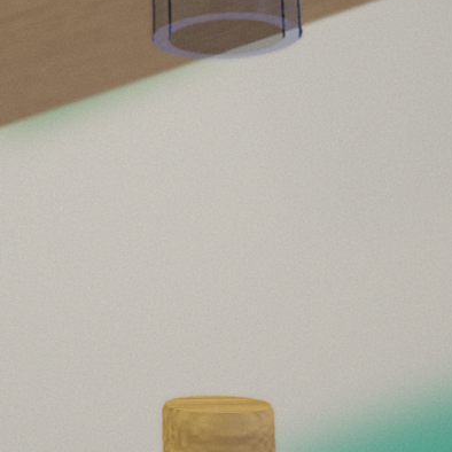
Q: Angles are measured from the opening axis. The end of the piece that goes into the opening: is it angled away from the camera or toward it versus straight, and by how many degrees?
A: Toward the camera, 2°
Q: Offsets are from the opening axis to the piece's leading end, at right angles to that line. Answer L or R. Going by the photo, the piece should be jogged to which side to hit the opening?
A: R
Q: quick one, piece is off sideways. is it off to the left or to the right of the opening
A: to the left
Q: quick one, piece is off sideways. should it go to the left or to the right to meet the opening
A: to the right
